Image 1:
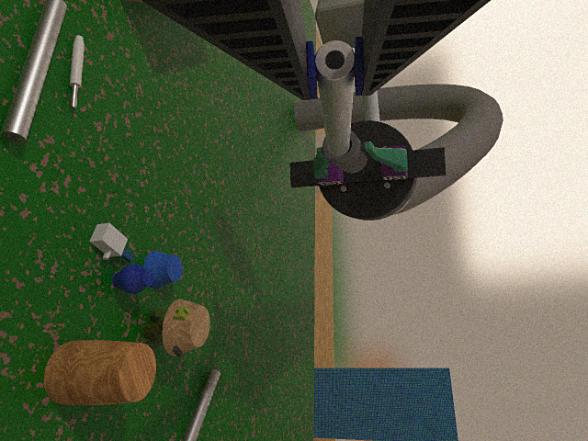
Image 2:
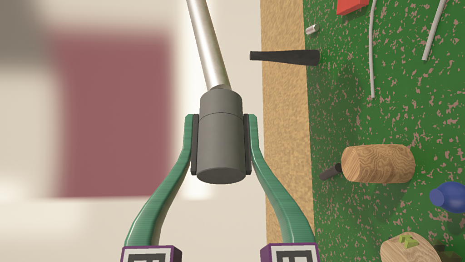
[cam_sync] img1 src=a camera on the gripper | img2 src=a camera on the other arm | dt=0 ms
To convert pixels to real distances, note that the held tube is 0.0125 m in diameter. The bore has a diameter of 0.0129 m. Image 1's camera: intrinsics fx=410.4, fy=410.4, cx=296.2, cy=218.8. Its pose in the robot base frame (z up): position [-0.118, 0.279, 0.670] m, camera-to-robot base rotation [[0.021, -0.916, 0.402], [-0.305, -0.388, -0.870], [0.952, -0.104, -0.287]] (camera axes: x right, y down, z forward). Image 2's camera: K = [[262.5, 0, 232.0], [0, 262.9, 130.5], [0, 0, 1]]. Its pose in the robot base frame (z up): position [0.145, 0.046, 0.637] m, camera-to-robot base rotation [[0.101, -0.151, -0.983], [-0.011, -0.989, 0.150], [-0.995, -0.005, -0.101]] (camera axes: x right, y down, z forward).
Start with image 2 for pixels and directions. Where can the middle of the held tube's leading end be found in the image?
[220, 92]
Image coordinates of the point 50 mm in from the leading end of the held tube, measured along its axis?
[202, 26]
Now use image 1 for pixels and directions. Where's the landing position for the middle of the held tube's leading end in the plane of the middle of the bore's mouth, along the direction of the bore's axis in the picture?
[341, 148]
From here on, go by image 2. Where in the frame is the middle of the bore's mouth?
[221, 101]
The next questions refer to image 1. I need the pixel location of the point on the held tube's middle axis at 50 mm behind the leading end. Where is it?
[337, 118]
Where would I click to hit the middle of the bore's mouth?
[340, 145]
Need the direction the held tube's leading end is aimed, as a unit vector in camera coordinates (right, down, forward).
[0.11, 0.06, 0.99]
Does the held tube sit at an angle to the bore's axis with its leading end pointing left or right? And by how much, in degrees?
left, 12°
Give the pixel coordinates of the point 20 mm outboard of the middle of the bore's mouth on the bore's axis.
[332, 137]
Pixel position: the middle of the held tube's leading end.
[338, 145]
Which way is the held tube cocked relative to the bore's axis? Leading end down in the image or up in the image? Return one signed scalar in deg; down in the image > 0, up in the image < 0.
1
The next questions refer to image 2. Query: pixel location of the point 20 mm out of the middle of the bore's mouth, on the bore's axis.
[221, 71]
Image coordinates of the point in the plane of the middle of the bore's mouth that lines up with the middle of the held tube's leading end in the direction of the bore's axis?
[220, 104]
